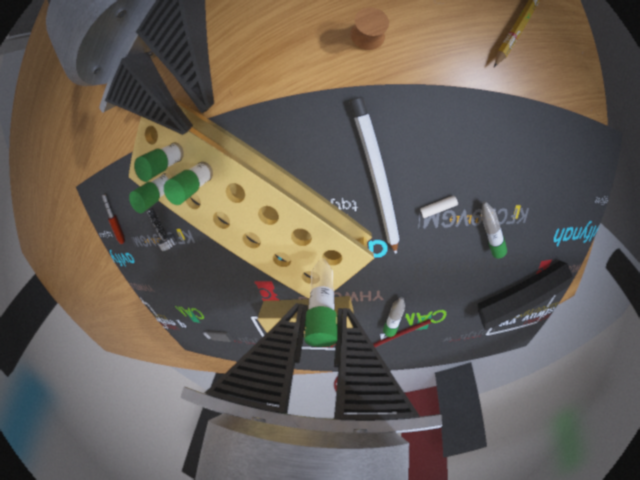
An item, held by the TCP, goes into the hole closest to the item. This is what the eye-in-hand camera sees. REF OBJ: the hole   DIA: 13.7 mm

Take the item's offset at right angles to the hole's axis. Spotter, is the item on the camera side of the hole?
Yes
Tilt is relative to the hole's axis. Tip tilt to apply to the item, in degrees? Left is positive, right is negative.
-5.8°
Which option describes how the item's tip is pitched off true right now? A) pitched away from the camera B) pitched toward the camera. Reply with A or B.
B
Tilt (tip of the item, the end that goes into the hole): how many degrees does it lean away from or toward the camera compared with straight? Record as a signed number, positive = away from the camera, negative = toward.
-2.3°
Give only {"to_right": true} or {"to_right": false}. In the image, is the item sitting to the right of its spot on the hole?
{"to_right": false}
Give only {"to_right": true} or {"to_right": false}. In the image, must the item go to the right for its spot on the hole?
{"to_right": true}
